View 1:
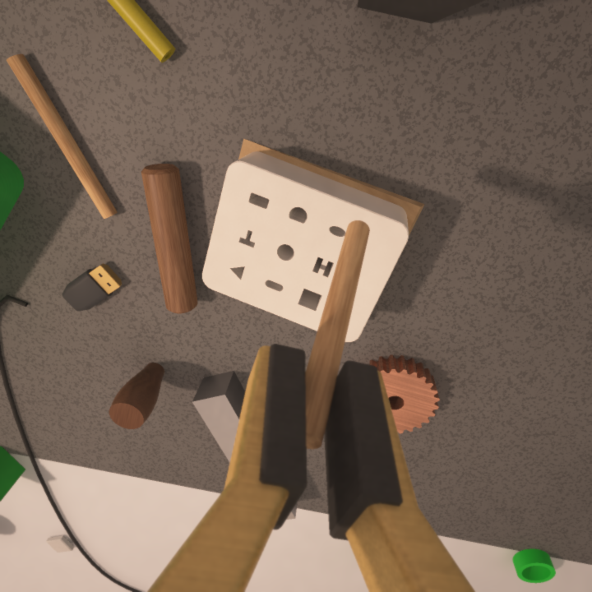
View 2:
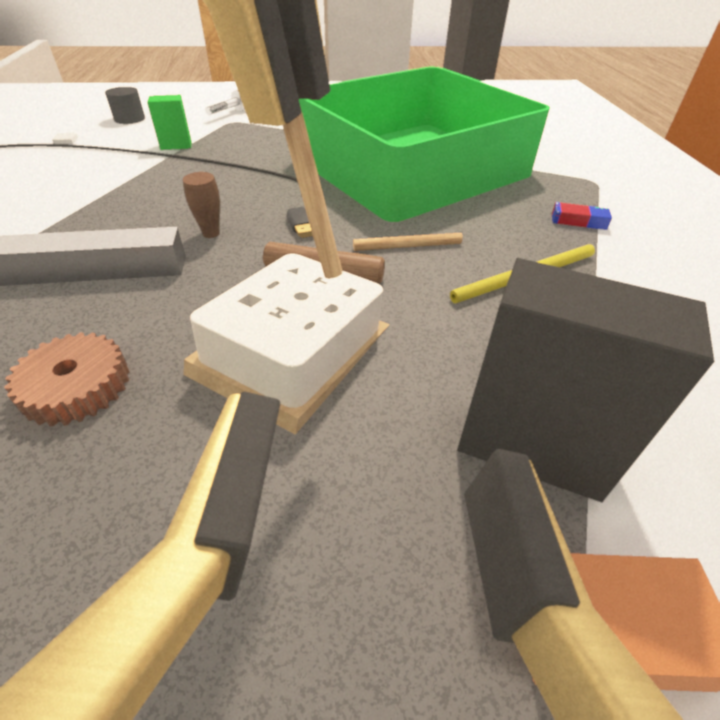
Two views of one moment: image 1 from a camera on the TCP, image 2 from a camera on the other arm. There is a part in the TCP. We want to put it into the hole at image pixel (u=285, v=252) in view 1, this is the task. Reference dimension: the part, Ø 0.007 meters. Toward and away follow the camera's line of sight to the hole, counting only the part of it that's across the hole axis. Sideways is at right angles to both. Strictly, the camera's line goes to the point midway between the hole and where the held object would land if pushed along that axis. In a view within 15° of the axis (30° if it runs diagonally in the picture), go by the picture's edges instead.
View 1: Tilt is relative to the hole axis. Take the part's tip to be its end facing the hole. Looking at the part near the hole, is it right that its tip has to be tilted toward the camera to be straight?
No

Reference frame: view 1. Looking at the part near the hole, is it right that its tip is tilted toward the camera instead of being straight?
Yes

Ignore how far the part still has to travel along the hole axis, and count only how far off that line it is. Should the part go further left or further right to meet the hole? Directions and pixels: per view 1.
left

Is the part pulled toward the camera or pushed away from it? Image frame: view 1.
pulled

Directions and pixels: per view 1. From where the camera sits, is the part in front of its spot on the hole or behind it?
in front

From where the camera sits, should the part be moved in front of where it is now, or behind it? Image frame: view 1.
behind
